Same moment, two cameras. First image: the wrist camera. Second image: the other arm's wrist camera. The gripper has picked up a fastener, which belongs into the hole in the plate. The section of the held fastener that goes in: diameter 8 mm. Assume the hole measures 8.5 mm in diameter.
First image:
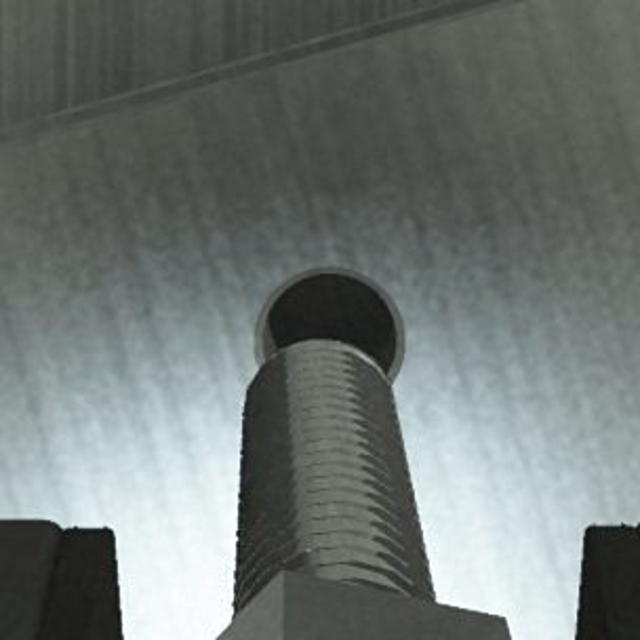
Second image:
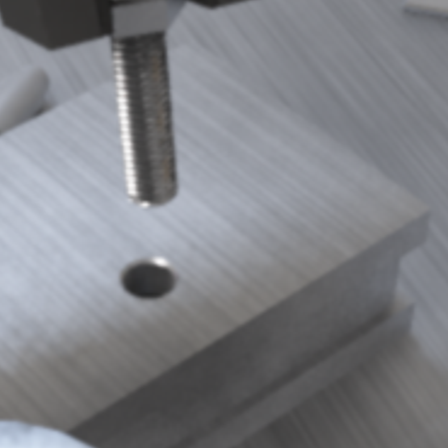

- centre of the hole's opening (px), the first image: [329, 342]
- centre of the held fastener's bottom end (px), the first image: [319, 411]
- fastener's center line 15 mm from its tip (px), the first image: [329, 542]
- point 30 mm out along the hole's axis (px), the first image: [321, 508]
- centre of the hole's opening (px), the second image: [149, 278]
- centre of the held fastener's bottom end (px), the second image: [153, 192]
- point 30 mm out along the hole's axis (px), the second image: [147, 131]
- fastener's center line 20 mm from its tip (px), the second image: [142, 81]
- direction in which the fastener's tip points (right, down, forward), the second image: [0.09, 0.72, 0.69]
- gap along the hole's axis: 19 mm
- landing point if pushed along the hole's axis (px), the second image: [153, 282]
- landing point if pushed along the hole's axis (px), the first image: [325, 324]
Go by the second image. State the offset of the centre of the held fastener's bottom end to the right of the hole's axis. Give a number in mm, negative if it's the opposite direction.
1
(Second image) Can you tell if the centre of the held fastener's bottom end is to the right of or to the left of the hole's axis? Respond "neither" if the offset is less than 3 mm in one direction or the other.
neither
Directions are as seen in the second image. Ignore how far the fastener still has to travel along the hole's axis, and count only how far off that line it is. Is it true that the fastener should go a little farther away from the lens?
Yes
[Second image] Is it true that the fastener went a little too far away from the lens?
No
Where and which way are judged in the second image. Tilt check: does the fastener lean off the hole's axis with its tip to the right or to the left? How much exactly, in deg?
4° right
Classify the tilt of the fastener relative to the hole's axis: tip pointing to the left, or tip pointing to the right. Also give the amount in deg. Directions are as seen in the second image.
4° right
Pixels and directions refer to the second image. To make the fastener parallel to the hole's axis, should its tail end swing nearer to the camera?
yes
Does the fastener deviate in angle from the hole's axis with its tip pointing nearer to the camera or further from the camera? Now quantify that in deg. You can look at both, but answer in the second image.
3° nearer
